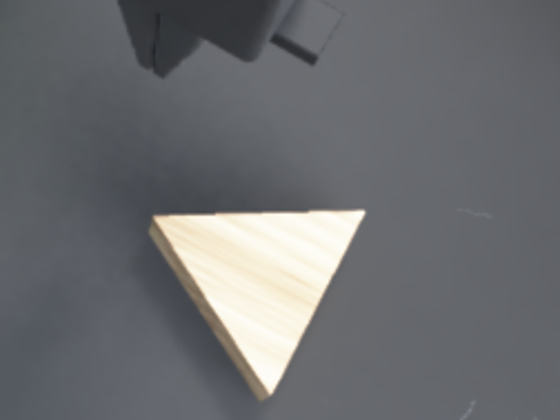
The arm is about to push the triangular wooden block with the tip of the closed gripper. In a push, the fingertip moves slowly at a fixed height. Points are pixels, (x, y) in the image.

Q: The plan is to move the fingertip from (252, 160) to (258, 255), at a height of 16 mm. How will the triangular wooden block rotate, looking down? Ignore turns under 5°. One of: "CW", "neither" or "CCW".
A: neither
